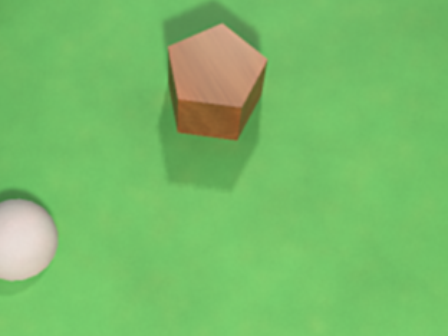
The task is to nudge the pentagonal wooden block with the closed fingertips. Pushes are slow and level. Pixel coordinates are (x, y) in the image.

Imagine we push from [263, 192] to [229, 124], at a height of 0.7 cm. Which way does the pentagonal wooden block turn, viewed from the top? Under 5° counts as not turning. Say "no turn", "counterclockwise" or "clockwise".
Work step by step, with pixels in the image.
In the image, it goes mostly up.
The center of mass is at [214, 84]. Projected to the push's height, it's at [213, 94].
The push's line passes through the center of mass.
Pushing up, through the center of mass, slides it with almost no turn.
Answer: no turn
